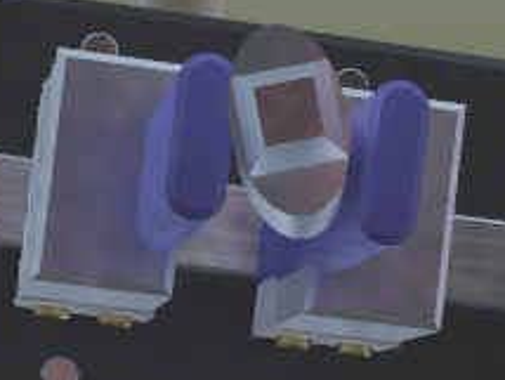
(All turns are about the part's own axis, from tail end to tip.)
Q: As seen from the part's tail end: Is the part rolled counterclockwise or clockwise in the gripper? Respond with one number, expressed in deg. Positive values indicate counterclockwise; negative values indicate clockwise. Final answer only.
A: -18

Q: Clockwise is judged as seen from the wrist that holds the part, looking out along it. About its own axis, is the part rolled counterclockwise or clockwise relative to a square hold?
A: Clockwise

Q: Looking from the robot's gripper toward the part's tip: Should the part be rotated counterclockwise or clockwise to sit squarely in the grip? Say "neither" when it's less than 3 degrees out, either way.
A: Counterclockwise

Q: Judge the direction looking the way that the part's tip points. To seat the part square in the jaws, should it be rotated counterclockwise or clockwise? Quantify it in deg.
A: Counterclockwise, 18 degrees
